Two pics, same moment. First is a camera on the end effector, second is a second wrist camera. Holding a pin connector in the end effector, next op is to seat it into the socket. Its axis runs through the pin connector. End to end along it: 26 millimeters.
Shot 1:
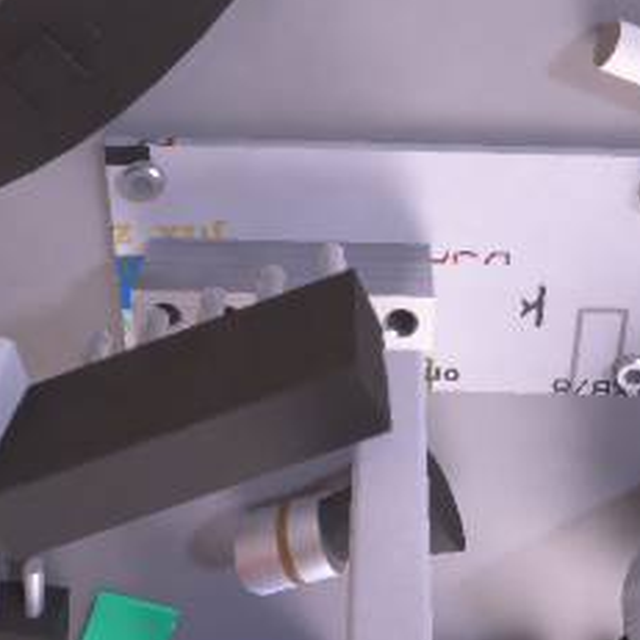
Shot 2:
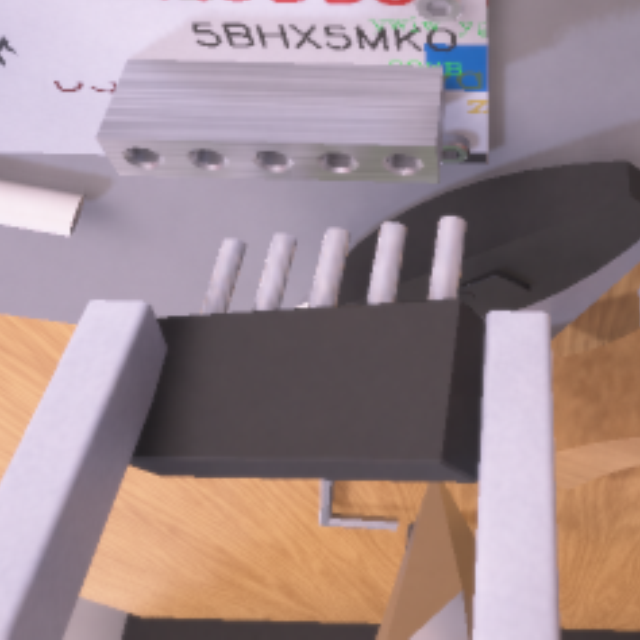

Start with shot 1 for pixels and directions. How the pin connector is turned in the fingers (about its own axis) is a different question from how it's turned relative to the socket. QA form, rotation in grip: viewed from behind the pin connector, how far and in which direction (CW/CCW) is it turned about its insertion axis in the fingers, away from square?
23° CCW
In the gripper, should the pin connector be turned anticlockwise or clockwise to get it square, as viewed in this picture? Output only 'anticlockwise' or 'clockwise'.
clockwise
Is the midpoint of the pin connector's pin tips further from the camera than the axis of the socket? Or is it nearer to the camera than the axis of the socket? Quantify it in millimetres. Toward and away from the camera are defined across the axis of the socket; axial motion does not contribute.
nearer, 6.1 mm
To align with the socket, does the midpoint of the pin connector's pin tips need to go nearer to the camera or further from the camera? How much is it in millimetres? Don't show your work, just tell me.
further, 6.1 mm
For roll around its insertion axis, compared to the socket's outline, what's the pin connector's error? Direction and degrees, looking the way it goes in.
Counterclockwise 23°
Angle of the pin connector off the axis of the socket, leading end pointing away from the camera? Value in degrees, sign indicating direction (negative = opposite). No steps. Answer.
+3
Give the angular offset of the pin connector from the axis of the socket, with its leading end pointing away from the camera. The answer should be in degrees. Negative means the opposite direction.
+3
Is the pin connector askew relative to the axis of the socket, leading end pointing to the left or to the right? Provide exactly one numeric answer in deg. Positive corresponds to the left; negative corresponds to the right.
+3
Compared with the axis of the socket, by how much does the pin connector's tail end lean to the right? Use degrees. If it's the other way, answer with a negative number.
+3
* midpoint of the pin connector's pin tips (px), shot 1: (214, 296)
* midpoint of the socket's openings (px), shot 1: (282, 320)
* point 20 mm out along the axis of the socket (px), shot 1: (261, 440)
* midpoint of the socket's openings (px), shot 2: (272, 161)
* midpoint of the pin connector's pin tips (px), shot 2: (338, 233)
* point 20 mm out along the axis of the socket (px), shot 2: (233, 325)
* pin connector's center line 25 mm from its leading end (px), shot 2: (288, 455)
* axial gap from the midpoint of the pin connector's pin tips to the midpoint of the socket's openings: 5.3 mm
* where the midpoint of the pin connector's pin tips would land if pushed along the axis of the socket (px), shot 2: (344, 194)
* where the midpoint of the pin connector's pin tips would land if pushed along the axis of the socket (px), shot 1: (221, 269)
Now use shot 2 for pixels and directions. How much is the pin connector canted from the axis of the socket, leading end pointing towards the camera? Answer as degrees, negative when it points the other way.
+3
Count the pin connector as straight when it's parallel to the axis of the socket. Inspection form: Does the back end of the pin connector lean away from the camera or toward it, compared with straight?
The back end leans 3° away from the camera.
